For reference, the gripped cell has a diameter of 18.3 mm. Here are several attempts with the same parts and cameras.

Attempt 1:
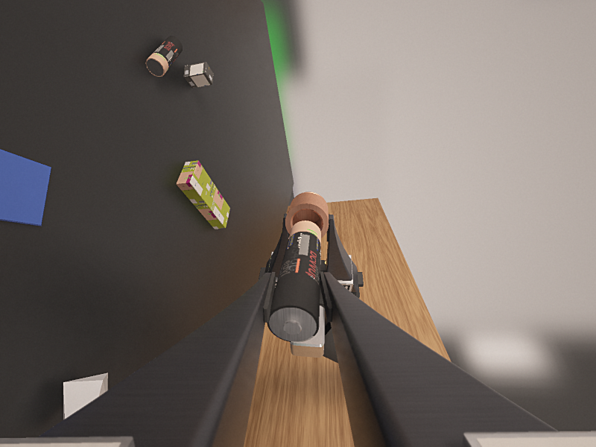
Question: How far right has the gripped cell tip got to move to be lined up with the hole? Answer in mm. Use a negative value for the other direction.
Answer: -0.3
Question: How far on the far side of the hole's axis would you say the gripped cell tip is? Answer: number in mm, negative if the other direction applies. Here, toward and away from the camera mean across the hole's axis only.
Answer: -1.7
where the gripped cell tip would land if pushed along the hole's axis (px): (307, 221)

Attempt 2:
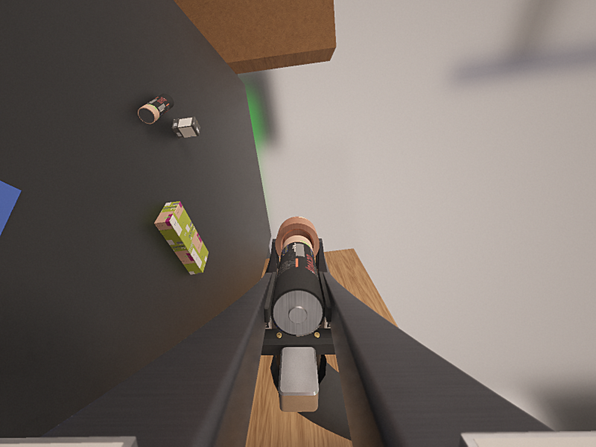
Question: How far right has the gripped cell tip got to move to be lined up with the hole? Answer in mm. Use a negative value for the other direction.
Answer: 0.0
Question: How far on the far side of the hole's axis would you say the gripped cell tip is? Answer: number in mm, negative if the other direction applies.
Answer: -0.4
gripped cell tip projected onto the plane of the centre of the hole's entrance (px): (297, 244)

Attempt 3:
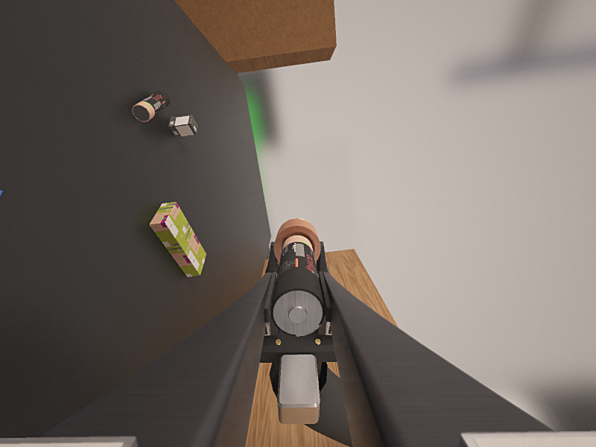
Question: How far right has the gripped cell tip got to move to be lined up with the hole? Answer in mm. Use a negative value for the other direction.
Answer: 0.0
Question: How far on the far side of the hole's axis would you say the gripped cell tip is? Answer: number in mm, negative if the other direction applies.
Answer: 0.0
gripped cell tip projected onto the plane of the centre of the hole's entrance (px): (297, 248)

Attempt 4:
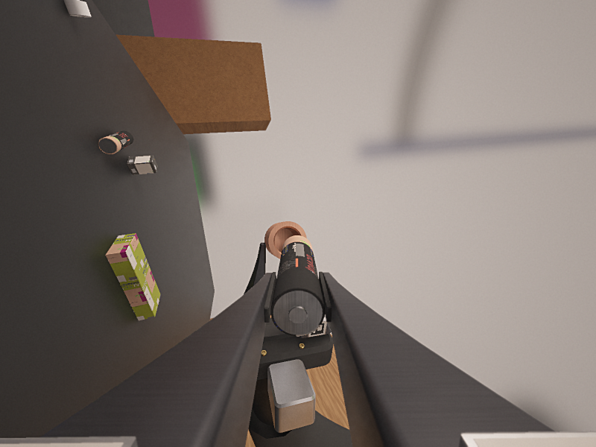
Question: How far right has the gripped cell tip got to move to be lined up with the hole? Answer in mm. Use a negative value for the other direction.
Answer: +1.3
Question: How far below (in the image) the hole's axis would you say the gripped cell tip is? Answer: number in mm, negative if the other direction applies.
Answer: +4.0
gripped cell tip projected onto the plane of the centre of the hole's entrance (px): (286, 246)

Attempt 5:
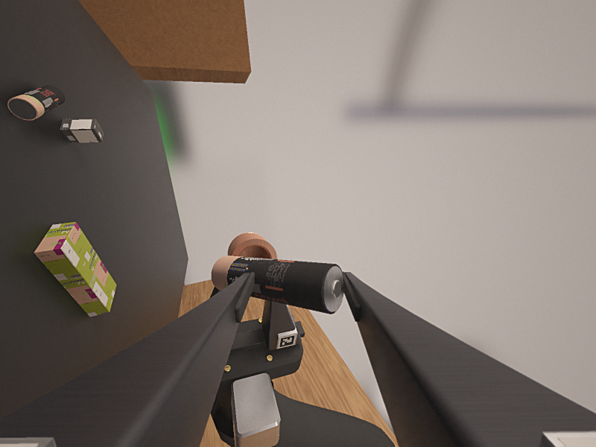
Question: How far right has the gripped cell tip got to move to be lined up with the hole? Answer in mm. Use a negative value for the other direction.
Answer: +17.0
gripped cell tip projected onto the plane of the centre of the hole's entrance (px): (224, 265)
